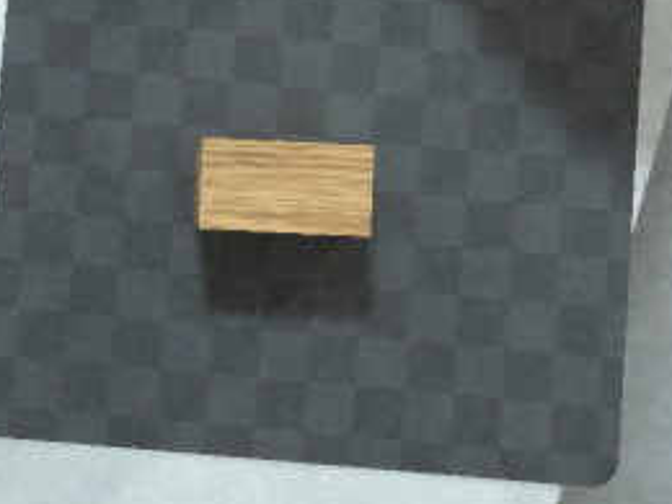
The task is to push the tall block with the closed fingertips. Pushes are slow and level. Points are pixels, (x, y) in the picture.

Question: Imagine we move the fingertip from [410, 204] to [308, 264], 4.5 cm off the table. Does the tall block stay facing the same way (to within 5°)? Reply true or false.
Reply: false
